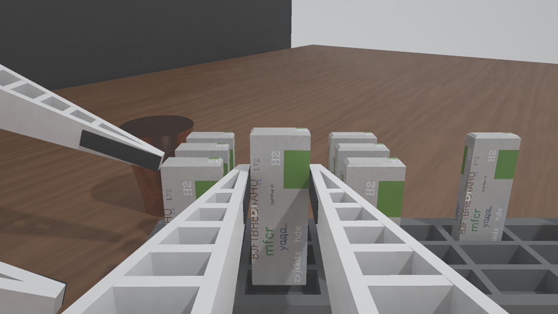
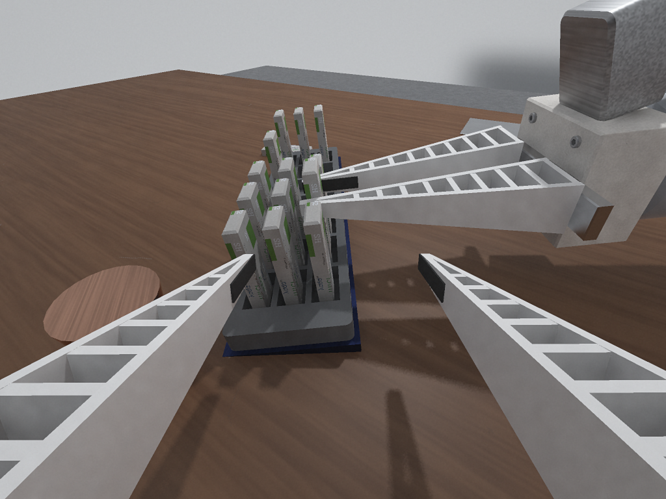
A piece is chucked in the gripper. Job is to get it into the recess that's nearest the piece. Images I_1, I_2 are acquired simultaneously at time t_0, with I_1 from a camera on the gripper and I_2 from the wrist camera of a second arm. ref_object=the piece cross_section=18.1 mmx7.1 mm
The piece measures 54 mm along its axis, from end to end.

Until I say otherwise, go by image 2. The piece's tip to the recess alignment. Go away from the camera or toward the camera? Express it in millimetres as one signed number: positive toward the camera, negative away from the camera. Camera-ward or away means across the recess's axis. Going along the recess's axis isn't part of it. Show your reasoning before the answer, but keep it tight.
Image 2: tip at (325, 250), recess at (325, 249)
Image 1: tip at (279, 280), recess at (282, 281)
Let g be the gap along the axis, d the offset away from image 2's camera, and s the offset to the right in image 2
s ≈ -0.1 mm
In image 2 it looks -0.6 mm out along the axis: 0.79 g + 0.62 d = -0.6
In image 1 it looks -1.2 mm across the axis (right is positive): 0.99 d + 0.12 s = -1.2
Solving: g = 0.2 mm, d = -1.2 mm
So: -1.2
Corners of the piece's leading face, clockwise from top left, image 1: (256, 276), (301, 276), (302, 285), (255, 285)
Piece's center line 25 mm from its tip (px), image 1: (279, 214)
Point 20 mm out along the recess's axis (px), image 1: (282, 229)
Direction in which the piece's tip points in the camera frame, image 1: [-0.01, 0.96, 0.29]
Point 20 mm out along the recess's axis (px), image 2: (320, 221)
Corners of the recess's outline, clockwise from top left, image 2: (313, 238), (336, 235), (338, 262), (312, 264)
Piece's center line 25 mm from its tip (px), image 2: (318, 214)
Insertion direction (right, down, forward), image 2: [0.11, 0.78, 0.62]
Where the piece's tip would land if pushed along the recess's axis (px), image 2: (325, 250)
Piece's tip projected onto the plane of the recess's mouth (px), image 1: (279, 281)
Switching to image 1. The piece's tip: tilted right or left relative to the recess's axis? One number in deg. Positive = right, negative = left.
0
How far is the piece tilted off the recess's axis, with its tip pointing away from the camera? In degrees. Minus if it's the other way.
0
